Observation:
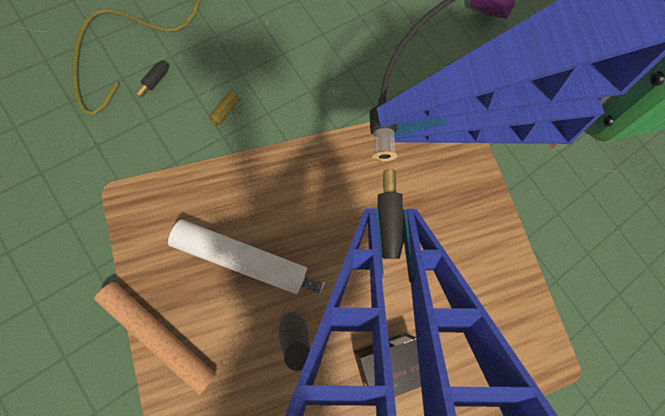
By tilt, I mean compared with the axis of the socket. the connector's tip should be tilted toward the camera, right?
no
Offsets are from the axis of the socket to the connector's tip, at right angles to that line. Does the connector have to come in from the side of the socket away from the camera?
No
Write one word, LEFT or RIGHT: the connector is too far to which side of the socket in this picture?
RIGHT
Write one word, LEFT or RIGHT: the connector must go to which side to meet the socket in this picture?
LEFT
